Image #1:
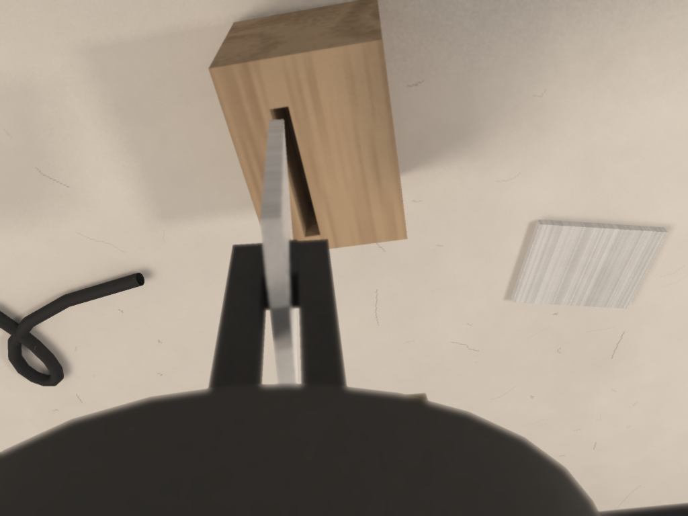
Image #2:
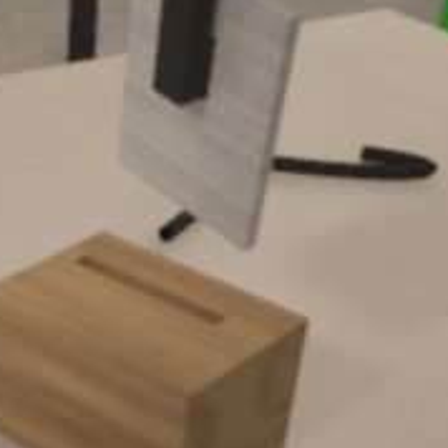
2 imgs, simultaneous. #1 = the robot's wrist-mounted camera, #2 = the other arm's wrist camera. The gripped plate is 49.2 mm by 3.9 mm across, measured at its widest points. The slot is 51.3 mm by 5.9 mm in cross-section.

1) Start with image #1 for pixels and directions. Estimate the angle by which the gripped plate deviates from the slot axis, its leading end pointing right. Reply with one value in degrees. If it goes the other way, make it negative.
-4
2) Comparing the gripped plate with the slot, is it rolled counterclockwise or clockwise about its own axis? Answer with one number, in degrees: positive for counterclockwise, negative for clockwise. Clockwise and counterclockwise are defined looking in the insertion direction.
-9
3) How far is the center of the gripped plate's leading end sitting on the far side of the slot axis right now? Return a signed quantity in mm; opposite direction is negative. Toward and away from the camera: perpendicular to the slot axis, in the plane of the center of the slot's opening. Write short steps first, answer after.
Image #1: leading end at (283, 201), slot at (297, 177)
Image #2: leading end at (183, 202), slot at (148, 287)
Let g be the gap along the axis, d the offset away from image #1's camera, and s the offset to the right in image #1
s ≈ -3.1 mm
In image #1 it looks 7.7 mm out along the axis: 0.52 g + 0.85 d + 0.01 s = 7.7
In image #2 it looks 22.6 mm out along the axis: 0.88 g + 0.41 d - 0.25 s = 22.6
Solving: g = 28.8 mm, d = -8.5 mm
Answer: -8.5
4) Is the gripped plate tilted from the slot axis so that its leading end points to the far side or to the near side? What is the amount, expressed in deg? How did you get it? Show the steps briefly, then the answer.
Leading end at (283, 201)
50 mm back along its center line: (281, 298)
If it were straight, that would be at (261, 323)
The difference has a component of 25.8 px to the near side
At about 3.18 px/mm, that's 25.8 / 3.18 = 8.1 mm
Its rear end leans asin(8.1 / 50) = 9° that way, so its leading end points to the far side
Answer: 9° to the far side
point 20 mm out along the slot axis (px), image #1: (292, 210)
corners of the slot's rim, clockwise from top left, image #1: (270, 109), (288, 106), (320, 235), (304, 237)
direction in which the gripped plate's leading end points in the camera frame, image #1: [-0.09, -0.51, 0.85]
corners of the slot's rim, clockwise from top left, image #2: (74, 260), (87, 254), (228, 317), (215, 325)
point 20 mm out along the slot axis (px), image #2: (153, 222)
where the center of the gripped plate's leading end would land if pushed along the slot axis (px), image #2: (173, 299)
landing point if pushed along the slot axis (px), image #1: (291, 153)
